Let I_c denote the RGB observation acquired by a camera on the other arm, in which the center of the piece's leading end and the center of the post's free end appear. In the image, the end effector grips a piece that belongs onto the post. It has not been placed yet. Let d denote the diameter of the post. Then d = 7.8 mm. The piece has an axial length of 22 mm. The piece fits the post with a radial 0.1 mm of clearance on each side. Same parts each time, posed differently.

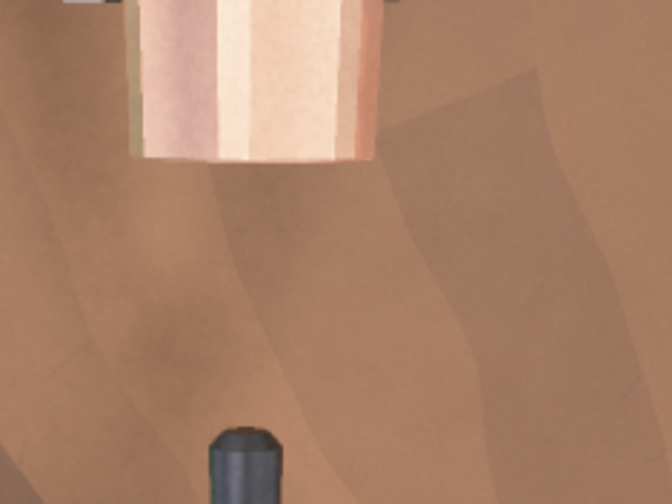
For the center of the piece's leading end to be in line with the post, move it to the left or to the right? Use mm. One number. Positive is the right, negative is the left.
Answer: 0
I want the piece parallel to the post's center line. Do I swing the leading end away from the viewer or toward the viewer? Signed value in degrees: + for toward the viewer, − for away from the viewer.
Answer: +4.3

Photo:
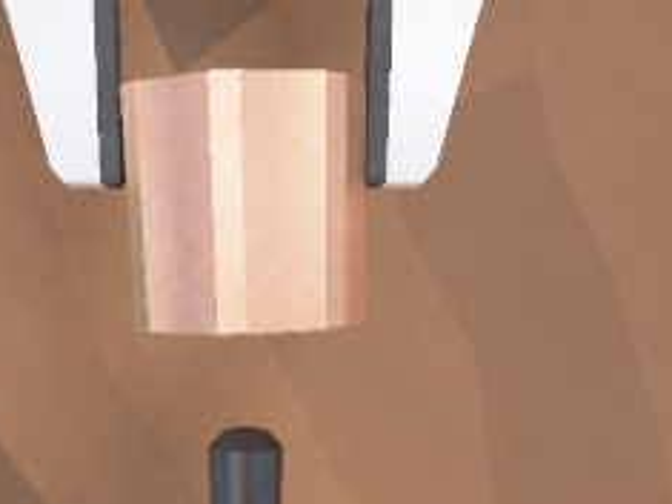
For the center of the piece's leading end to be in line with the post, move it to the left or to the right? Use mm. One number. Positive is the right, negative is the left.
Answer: 0
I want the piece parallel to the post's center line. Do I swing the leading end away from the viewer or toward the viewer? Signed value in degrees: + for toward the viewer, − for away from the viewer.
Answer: -1.2

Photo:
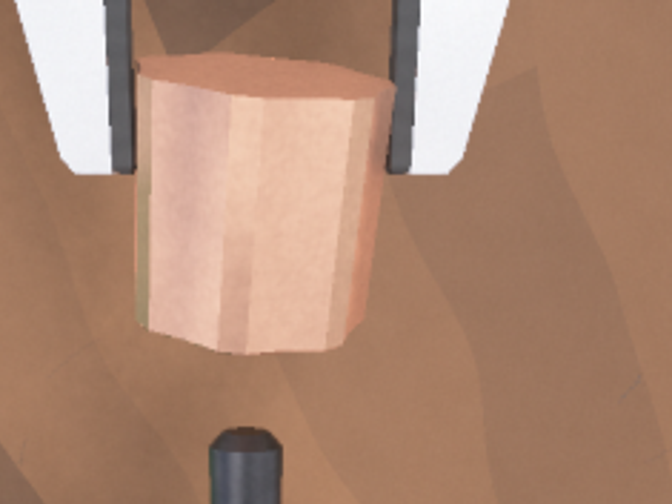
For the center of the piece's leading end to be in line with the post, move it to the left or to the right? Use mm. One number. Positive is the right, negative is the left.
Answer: 0
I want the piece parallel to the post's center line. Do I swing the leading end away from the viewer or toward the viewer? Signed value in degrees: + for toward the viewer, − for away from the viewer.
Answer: +14.1

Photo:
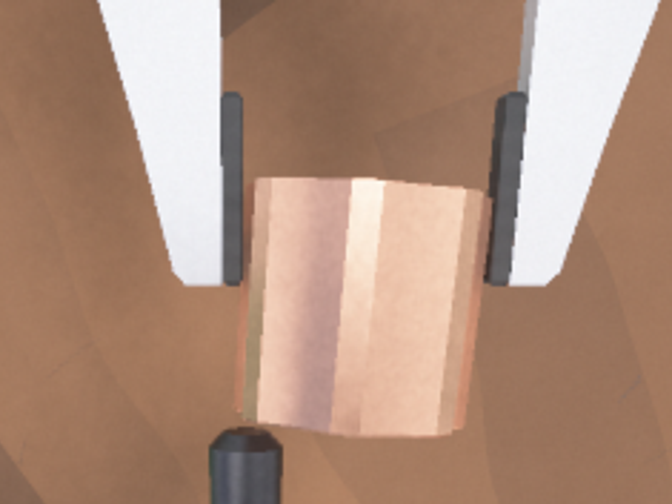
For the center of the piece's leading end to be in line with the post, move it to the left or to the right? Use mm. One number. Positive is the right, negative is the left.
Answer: -11
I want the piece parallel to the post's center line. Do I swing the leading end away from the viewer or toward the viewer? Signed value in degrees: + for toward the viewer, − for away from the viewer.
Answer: -2.9

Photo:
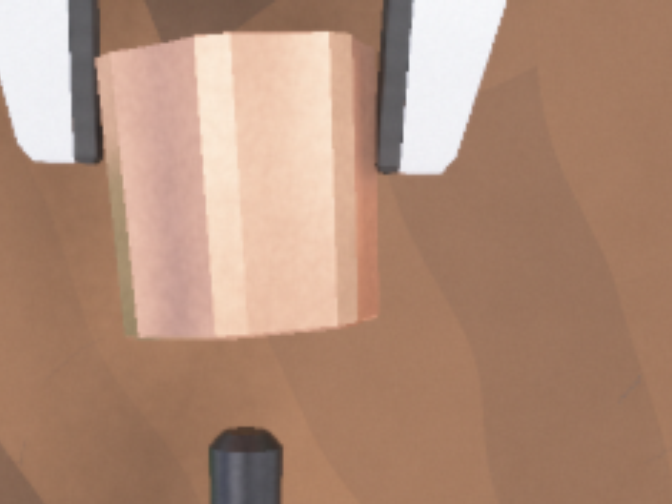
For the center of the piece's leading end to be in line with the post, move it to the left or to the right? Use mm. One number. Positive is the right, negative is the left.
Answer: 0
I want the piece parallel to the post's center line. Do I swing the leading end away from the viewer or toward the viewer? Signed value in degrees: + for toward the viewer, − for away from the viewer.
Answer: -0.7

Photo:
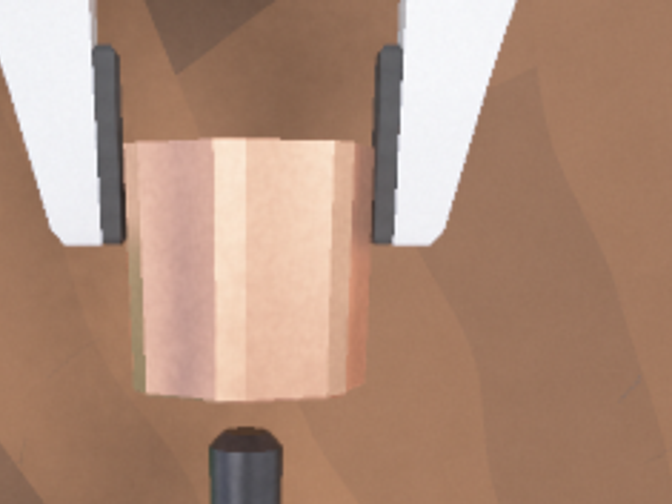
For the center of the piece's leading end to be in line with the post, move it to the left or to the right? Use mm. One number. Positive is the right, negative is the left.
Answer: 0
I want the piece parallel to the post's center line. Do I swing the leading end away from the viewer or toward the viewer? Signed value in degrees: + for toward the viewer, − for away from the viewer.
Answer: 0.0

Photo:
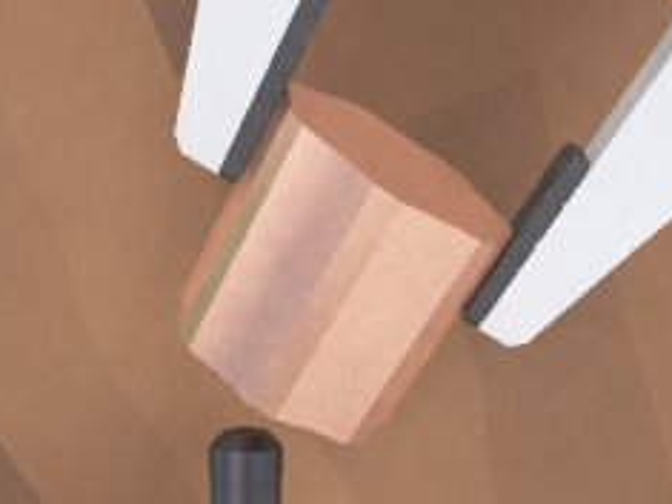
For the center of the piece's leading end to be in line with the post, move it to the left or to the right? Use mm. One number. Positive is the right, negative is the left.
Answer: -4
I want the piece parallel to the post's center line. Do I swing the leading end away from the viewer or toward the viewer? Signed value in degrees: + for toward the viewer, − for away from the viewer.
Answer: +18.6

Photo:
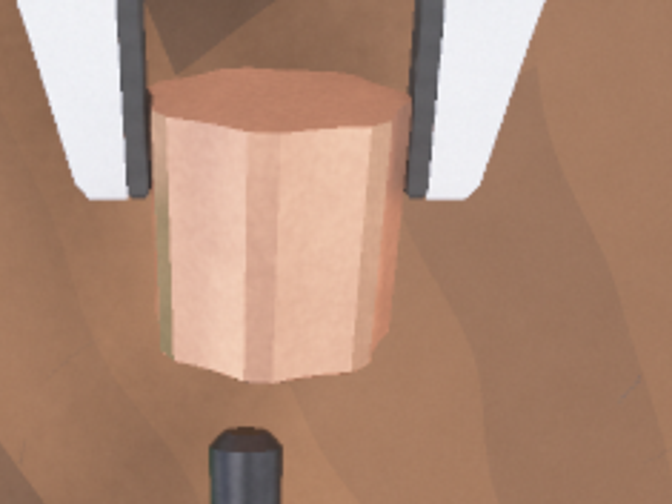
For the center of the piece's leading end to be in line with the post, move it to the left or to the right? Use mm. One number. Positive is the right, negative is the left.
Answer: -2
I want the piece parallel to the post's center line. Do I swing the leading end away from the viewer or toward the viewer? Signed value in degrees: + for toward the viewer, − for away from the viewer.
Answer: +17.4
